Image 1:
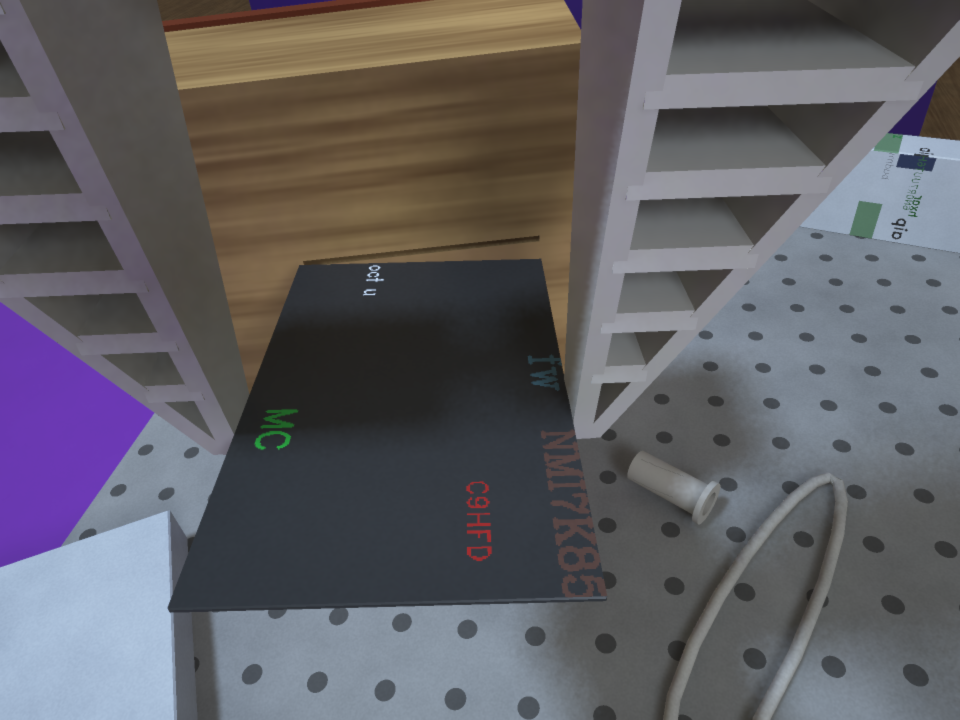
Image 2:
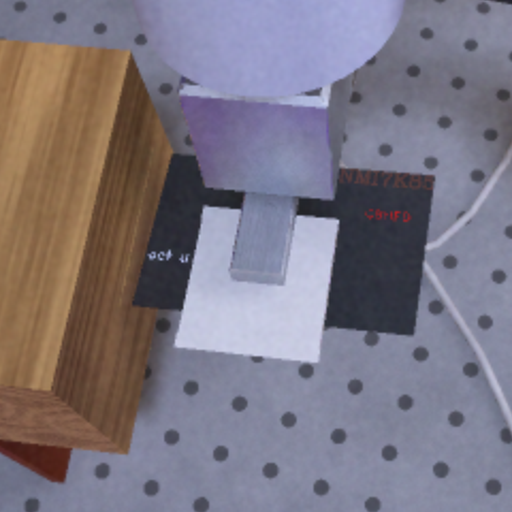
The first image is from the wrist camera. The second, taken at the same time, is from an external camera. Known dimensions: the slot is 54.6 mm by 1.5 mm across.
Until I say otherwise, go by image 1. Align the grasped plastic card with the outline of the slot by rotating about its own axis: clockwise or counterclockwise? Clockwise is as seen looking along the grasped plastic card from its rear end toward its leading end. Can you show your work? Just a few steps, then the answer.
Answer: Across its leading end, its midline runs from (306, 266) to (534, 260)
Matched to the slot, that would run from (307, 274) to (534, 252)
So it's rolled about 5° clockwise
Answer: Counterclockwise

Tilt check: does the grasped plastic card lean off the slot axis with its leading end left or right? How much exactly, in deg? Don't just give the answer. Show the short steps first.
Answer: Leading end at (420, 263)
50 mm back along its center line: (406, 411)
If it were straight, that would be at (415, 425)
The difference has a component of 9.4 px left
At about 6.03 px/mm, that's 9.4 / 6.03 = 1.6 mm
Its rear end leans asin(1.6 / 50) = 2° that way, so its leading end points right
Answer: Right, 2°

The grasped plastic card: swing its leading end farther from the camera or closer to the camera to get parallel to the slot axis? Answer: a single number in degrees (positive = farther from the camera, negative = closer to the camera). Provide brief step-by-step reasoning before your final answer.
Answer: Leading end at (420, 263)
50 mm back along its center line: (406, 411)
If it were straight, that would be at (415, 425)
The difference has a component of 12.9 px closer to the camera
At about 4.23 px/mm, that's 12.9 / 4.23 = 3.0 mm
Its rear end leans asin(3.0 / 50) = 3° that way, so its leading end points farther from the camera
Answer: -3
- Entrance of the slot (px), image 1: (421, 251)
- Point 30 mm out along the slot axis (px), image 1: (418, 332)
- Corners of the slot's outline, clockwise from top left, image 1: (306, 260), (535, 235), (536, 241), (308, 266)
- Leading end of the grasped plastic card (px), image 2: (152, 226)
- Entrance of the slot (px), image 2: (136, 225)
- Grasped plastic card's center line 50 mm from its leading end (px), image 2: (308, 241)
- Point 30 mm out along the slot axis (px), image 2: (230, 234)
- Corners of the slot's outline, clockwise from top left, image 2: (152, 149), (153, 151), (120, 305), (118, 303)
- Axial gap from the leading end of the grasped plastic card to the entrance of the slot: 5.2 mm
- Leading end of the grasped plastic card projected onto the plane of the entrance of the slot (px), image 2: (136, 225)
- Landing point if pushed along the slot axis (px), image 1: (420, 250)

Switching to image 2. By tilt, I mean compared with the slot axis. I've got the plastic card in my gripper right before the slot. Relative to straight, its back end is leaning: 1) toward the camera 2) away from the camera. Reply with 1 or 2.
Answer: 1

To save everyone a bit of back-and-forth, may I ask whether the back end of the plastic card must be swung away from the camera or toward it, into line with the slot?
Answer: Away

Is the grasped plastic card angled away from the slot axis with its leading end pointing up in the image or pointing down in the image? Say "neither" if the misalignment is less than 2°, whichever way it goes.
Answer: neither
